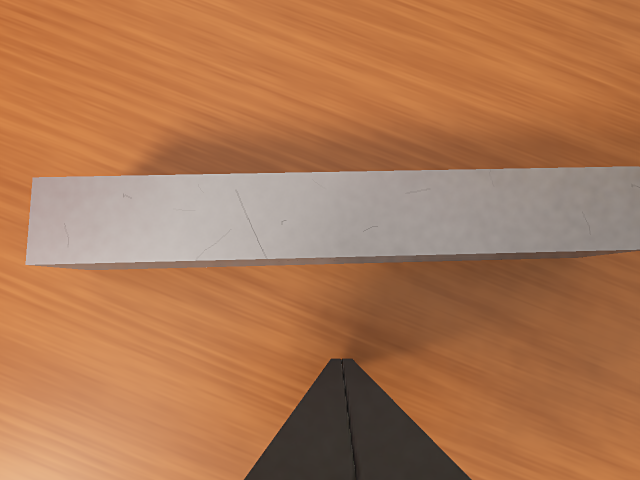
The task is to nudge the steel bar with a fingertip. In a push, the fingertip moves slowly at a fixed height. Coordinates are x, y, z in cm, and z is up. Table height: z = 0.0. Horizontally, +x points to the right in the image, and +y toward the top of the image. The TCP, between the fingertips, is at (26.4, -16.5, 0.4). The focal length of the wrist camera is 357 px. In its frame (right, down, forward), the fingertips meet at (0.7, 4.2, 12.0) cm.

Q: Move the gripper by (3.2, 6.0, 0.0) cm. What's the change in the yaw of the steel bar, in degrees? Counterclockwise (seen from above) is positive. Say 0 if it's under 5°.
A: 17

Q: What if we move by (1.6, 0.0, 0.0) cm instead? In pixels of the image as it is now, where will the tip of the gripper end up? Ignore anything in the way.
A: (387, 365)

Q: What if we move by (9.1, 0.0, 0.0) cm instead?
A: (606, 364)
